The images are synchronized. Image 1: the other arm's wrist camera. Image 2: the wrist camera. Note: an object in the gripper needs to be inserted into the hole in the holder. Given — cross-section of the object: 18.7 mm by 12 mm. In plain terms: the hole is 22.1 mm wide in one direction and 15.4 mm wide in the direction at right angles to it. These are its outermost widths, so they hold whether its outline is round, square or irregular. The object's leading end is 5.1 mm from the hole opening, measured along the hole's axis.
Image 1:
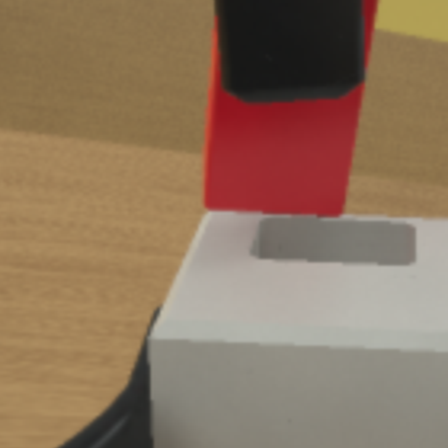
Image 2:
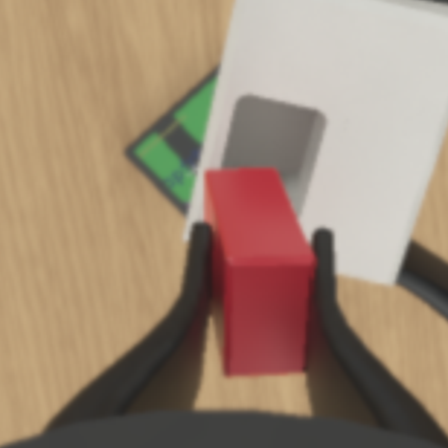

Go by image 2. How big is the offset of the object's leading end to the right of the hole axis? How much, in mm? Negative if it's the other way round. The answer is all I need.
-3.9

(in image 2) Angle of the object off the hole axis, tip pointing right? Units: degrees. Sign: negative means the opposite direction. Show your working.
Tip at [238, 218]
30 mm back along its center line: [265, 307]
If it were straight, that would be at [223, 322]
The difference has a component of 39.0 px right
At about 7.24 px/mm, that's 39.0 / 7.24 = 5.4 mm
Its rear end leans asin(5.4 / 30) = 10° that way, so its tip points left
Final answer: -10

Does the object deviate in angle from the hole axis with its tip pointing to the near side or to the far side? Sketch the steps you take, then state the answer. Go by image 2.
Tip at [238, 218]
30 mm back along its center line: [265, 307]
If it were straight, that would be at [223, 322]
The difference has a component of 17.4 px to the near side
At about 5.97 px/mm, that's 17.4 / 5.97 = 2.9 mm
Its rear end leans asin(2.9 / 30) = 6° that way, so its tip points to the far side
Final answer: Far side

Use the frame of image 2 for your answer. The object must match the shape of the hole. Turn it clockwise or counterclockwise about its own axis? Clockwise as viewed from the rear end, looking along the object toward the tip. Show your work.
Across its tip, its midline runs from [207, 219] to [269, 217]
Matched to the hole, that would run from [207, 214] to [268, 222]
So it's rolled about 10° counterclockwise
Final answer: Clockwise

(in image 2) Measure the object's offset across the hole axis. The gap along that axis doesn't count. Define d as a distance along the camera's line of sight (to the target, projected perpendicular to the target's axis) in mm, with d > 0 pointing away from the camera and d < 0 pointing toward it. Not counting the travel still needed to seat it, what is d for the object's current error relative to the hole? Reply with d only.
8.7

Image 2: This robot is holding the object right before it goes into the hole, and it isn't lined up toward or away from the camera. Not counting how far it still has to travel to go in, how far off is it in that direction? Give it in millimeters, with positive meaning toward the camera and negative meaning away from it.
-8.7 mm

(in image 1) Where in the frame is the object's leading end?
[271, 194]

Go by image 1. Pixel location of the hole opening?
[335, 239]

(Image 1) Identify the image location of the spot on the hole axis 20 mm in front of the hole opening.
[340, 97]

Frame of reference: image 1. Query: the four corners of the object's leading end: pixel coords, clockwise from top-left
[207, 171], [328, 179], [336, 218], [208, 210]

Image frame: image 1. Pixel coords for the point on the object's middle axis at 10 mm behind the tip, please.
[279, 129]

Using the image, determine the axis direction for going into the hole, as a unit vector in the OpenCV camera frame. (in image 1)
[-0.04, 0.92, 0.38]

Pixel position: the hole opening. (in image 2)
[268, 161]

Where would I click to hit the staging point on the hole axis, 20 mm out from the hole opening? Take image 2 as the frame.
[263, 219]

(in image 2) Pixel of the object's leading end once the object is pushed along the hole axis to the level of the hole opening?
[240, 204]

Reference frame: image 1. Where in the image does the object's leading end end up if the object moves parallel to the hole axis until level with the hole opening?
[270, 228]

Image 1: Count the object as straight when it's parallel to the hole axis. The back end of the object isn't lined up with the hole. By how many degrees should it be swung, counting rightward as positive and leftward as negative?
-6°

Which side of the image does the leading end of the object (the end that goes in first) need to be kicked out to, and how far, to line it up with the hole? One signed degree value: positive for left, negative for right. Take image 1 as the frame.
-6°

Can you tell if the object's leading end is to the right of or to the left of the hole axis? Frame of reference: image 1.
Left

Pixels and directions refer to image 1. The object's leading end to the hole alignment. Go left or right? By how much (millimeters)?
Right, 8.9 mm
